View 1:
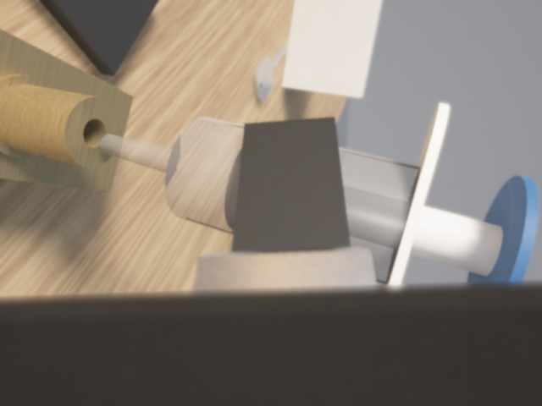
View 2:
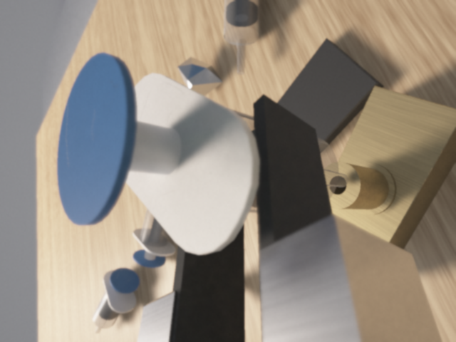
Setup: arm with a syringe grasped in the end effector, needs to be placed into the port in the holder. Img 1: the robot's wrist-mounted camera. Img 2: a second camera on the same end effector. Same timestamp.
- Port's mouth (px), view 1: (94, 133)
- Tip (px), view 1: (107, 143)
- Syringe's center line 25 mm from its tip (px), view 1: (201, 169)
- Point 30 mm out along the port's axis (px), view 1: (210, 158)
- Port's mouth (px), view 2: (337, 185)
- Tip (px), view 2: (341, 180)
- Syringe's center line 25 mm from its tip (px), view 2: (299, 173)
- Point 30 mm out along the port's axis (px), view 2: (281, 178)
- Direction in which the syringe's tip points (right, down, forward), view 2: [0.72, 0.10, 0.69]
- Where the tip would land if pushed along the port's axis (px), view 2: (344, 180)
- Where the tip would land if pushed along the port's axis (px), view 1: (101, 142)
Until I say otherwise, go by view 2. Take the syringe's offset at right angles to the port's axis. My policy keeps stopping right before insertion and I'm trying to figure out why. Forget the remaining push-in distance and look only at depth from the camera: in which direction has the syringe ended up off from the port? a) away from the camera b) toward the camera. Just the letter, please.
b
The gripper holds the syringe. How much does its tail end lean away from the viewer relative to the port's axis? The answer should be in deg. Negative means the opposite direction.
-3
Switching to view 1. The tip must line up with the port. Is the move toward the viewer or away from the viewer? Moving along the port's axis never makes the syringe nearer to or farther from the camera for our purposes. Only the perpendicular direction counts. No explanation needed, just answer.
Toward
